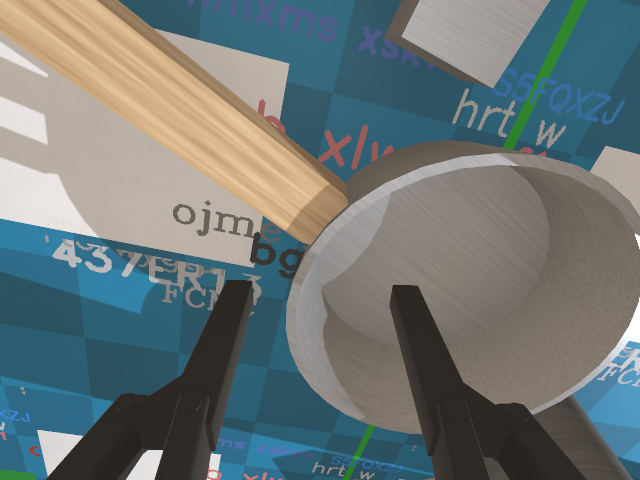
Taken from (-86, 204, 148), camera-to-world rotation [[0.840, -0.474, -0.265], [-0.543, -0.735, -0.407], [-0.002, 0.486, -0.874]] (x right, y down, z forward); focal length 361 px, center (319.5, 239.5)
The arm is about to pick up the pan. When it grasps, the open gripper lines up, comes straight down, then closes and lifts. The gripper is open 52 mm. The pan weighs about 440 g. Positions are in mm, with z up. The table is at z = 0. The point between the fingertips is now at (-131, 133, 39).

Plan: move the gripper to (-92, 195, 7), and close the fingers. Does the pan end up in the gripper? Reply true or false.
false

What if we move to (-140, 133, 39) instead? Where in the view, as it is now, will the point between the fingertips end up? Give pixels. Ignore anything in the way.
(303, 303)

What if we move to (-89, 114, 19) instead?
(431, 250)

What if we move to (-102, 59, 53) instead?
(482, 406)

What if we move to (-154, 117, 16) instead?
(299, 308)

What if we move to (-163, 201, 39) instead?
(126, 194)
